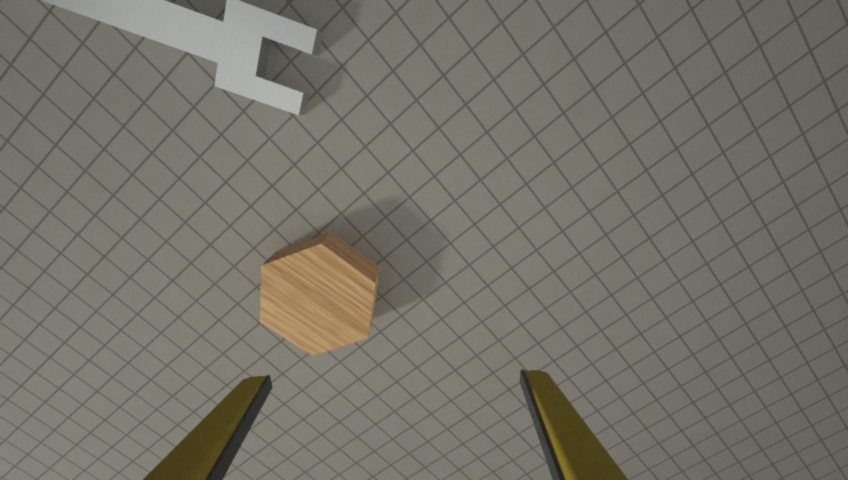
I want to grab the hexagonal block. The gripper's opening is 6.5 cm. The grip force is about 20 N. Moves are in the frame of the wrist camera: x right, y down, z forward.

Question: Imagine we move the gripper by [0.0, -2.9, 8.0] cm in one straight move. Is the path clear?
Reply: No
